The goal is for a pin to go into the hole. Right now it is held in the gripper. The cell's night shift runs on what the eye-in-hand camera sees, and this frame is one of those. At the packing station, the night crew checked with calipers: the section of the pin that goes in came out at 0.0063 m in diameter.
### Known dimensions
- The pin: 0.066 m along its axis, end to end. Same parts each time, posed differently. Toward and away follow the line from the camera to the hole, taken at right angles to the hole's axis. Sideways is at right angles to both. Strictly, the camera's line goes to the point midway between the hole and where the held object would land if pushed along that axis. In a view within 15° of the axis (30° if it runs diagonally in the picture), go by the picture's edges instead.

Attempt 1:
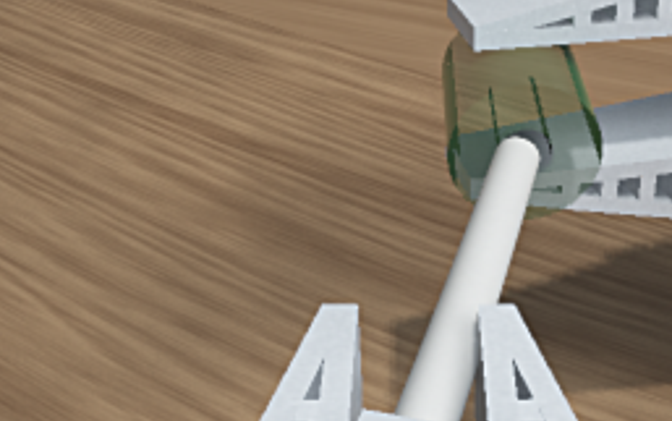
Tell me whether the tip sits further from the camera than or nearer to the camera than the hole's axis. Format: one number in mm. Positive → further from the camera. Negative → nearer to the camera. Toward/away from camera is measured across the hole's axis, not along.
0
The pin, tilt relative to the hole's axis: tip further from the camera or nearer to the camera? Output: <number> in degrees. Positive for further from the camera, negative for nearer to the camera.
+3
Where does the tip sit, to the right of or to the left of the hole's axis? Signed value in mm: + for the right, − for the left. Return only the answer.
-1
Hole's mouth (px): (525, 154)
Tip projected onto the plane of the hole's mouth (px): (516, 153)
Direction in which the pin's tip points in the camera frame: [0.24, -0.33, 0.91]

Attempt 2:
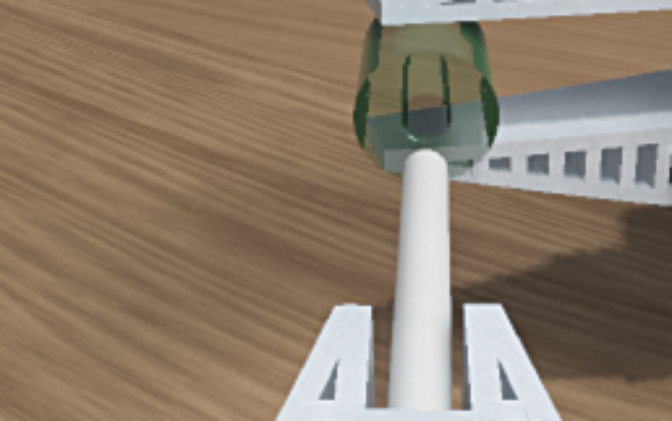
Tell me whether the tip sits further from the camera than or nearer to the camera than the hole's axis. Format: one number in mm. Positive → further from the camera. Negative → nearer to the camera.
+3
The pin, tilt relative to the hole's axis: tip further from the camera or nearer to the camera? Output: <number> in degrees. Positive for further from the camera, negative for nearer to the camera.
0
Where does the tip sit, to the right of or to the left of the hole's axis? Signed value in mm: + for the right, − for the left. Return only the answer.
0
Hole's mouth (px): (426, 118)
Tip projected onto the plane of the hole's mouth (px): (424, 135)
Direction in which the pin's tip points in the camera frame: [0.01, -0.27, 0.96]

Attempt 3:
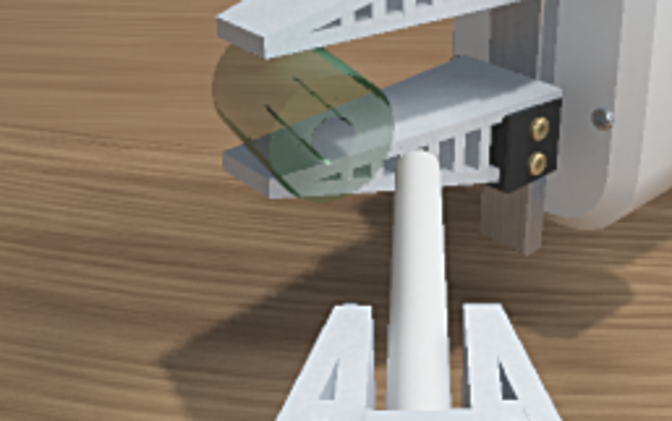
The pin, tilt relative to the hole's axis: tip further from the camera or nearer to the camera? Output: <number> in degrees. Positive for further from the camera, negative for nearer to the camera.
+21
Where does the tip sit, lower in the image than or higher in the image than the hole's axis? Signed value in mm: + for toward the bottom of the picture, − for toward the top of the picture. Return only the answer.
-5
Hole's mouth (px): (333, 139)
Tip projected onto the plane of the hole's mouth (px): (347, 113)
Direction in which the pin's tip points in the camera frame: [-0.01, -0.27, 0.96]

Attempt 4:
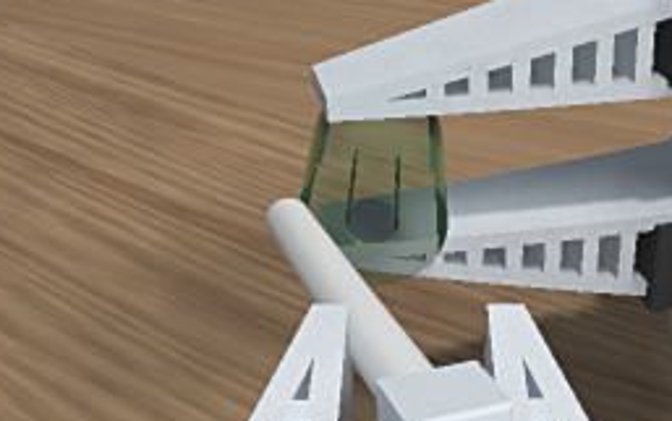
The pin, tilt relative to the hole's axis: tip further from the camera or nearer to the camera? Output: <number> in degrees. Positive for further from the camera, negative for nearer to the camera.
+13
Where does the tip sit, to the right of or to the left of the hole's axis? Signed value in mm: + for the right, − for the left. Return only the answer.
-12
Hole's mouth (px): (371, 223)
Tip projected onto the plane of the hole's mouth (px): (289, 211)
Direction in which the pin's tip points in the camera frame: [-0.34, -0.09, 0.93]

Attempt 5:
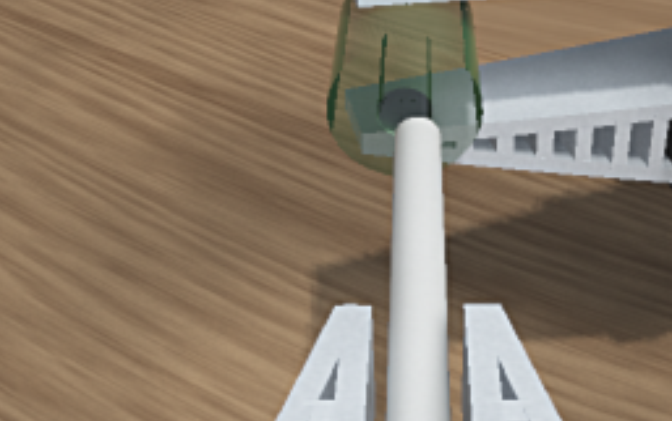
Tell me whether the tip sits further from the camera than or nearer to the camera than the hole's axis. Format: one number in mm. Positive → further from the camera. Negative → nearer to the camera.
+2
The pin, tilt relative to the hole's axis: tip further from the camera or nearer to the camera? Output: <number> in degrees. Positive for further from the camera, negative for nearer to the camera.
0
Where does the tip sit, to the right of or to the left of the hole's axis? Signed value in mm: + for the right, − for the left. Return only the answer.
+2
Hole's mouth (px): (404, 112)
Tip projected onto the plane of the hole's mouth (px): (417, 123)
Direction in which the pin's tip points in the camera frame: [-0.01, -0.40, 0.91]

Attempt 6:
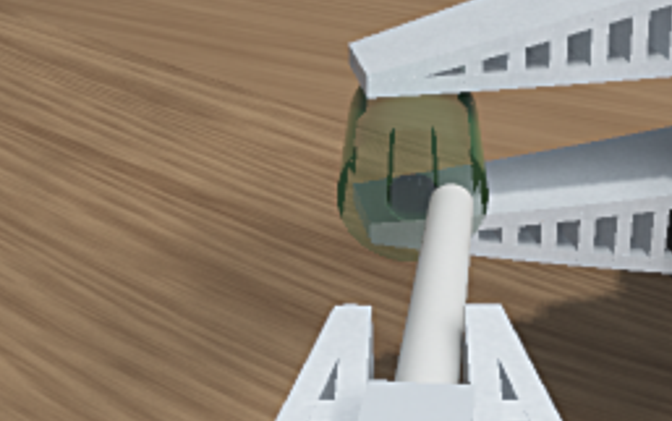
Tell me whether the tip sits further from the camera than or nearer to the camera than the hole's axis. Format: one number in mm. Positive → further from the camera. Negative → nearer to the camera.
0
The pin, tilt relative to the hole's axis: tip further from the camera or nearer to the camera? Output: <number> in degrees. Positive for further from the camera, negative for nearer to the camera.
+8
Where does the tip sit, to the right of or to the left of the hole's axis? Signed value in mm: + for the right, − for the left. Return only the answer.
+5
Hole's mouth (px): (412, 198)
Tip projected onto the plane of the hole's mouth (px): (450, 198)
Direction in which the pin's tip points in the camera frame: [0.07, -0.14, 0.99]

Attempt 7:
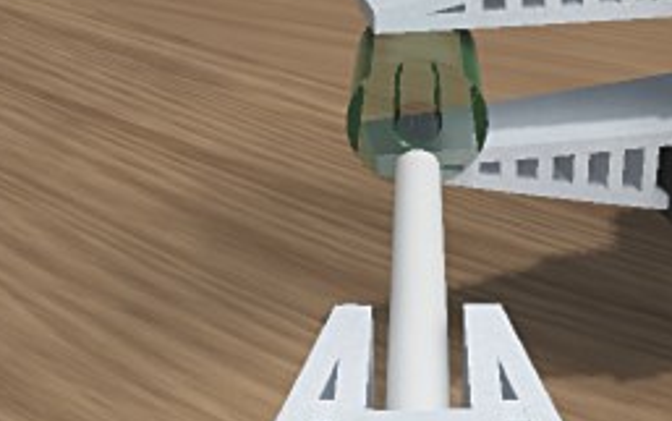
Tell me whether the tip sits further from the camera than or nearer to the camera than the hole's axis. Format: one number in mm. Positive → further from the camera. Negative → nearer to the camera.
0
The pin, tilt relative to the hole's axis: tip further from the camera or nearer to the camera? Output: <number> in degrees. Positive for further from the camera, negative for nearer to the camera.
0
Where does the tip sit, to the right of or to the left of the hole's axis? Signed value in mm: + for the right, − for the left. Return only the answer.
0
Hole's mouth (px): (417, 124)
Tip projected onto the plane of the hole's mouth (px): (417, 124)
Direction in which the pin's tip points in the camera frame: [-0.01, -0.27, 0.96]
